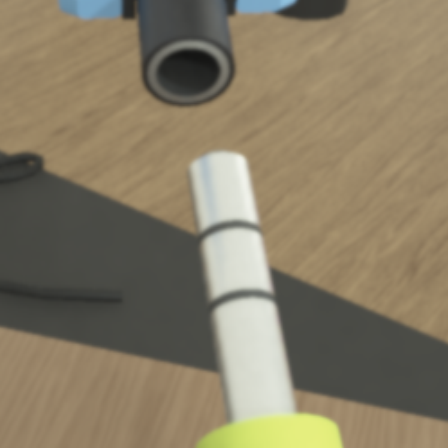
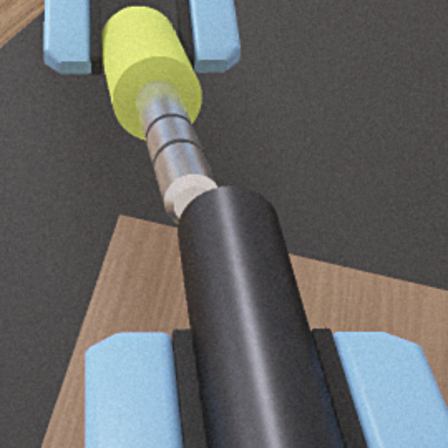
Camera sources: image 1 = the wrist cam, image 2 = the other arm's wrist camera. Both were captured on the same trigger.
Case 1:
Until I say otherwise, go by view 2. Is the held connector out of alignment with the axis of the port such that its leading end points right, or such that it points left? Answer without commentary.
Right

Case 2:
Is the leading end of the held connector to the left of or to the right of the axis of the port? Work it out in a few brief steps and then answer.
Leading end at (194, 204), port at (228, 229)
Gap along the axis ≈ 9.4 mm
Pushed straight in, it lands at (203, 264)
Its miss has a component of 30.6 px left
Scale that way ≈ 10.03 px/mm
Offset = 30.6 / 10.03 = 3.1 mm
So: Left

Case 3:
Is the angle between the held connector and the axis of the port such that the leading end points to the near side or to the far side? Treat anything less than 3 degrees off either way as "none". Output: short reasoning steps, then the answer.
Leading end at (194, 204)
50 mm back along its center line: (140, 50)
If it were straight, that would be at (160, 2)
The difference has a component of 41.5 px to the far side
At about 5.63 px/mm, that's 41.5 / 5.63 = 7.4 mm
Its tail end leans asin(7.4 / 50) = 9° that way, so its leading end points to the near side
So: Near side

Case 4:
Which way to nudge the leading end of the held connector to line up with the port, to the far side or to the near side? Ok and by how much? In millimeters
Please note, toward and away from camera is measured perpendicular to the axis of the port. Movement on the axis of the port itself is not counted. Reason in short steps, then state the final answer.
View 2: leading end at (194, 204), port at (228, 229)
View 1: leading end at (216, 162), port at (188, 72)
Let g be the gap along the axis, d the offset away from view 2's camera, and s the offset to the right in view 2
s ≈ -3.1 mm
In view 2 it looks 3.1 mm out along the axis: 0.63 g - 0.77 d - 0.02 s = 3.1
In view 1 it looks 9.6 mm out along the axis: 0.66 g + 0.72 d - 0.22 s = 9.6
Solving: g = 9.4 mm, d = 3.8 mm
So: 3.8 mm to the near side

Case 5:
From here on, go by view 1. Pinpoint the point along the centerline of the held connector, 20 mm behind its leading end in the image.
(247, 338)

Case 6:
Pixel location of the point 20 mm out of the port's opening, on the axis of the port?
(204, 212)

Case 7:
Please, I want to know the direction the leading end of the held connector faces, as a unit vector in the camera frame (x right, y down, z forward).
[-0.09, -0.82, 0.57]

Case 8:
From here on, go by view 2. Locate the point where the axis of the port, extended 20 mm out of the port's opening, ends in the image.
(204, 117)

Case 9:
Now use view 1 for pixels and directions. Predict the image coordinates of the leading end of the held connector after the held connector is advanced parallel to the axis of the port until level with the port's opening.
(208, 101)
